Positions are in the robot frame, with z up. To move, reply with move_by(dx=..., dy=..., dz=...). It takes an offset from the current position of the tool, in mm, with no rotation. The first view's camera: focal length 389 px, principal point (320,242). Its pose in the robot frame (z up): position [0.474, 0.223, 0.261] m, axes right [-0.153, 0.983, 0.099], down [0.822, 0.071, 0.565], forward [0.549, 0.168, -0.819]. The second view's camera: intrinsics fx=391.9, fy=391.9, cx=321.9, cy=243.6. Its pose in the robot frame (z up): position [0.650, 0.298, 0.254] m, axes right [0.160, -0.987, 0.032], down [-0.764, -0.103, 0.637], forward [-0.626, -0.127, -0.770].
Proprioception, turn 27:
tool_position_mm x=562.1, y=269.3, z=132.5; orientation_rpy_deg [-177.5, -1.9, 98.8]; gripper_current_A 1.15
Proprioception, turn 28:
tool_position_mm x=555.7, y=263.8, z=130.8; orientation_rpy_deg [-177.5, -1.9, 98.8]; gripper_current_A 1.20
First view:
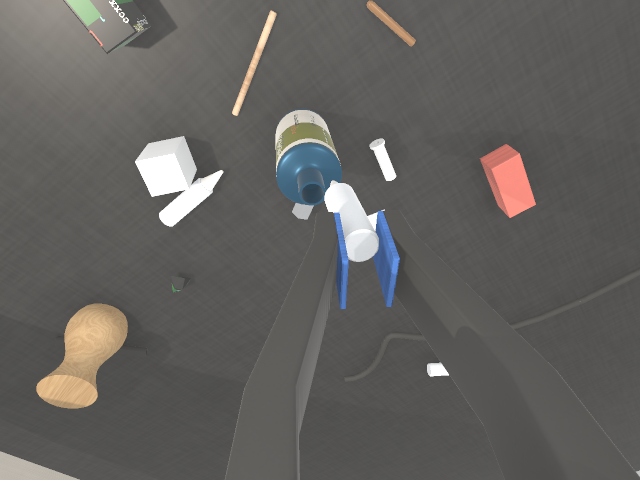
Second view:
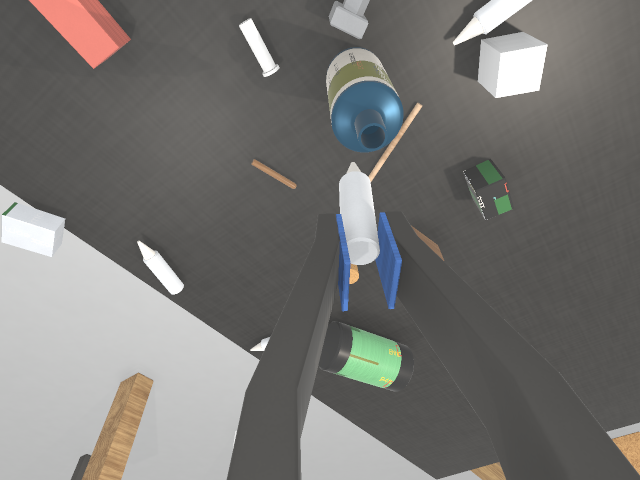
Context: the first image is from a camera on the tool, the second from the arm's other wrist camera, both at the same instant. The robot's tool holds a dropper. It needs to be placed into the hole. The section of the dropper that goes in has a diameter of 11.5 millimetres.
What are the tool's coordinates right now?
x=555.7, y=263.8, z=130.8
